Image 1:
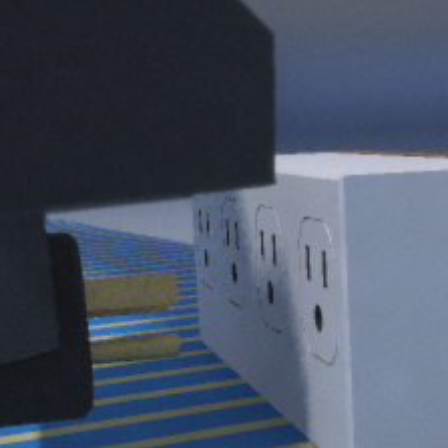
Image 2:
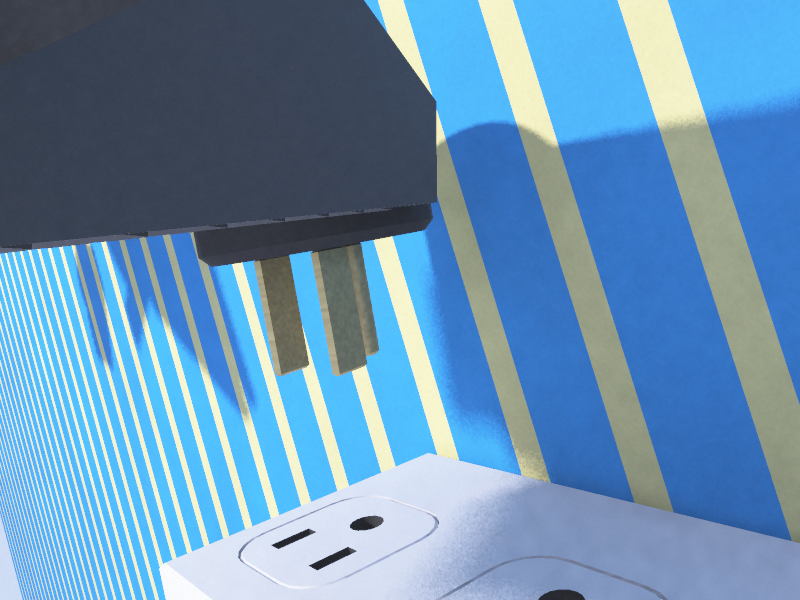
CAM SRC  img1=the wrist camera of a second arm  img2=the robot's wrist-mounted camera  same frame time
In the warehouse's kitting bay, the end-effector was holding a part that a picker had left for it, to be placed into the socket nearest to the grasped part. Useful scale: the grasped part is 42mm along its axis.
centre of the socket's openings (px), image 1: (317, 290)
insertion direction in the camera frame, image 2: [0.16, 0.98, 0.11]
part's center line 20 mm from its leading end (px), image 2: (320, 240)
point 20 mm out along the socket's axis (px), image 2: (317, 421)
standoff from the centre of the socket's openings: 29.3 mm
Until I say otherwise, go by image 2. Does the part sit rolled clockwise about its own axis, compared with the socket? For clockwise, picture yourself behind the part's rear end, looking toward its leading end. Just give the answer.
no
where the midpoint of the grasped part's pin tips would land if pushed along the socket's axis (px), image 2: (373, 534)
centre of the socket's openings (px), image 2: (338, 536)
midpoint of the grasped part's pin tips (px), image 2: (342, 363)
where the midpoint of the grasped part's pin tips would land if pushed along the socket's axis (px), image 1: (311, 305)
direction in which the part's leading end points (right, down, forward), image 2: [0.17, 0.98, 0.11]
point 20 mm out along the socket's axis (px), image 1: (223, 298)
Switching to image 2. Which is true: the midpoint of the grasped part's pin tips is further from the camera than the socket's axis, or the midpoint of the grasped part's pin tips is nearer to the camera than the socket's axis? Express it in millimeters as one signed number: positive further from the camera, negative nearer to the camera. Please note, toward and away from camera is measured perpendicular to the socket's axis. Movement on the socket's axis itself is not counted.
-2.4
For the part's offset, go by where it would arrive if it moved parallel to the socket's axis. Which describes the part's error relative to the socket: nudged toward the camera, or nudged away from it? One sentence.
It's nudged toward the camera.
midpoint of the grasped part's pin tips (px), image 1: (175, 316)
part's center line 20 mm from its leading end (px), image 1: (77, 325)
